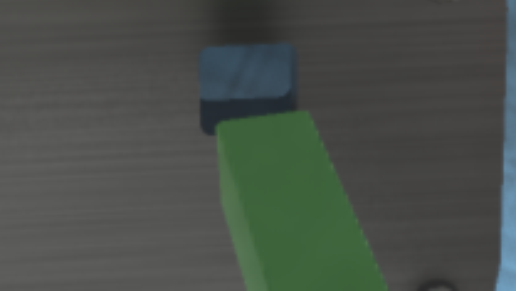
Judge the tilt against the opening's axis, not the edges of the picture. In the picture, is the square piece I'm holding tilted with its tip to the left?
Yes
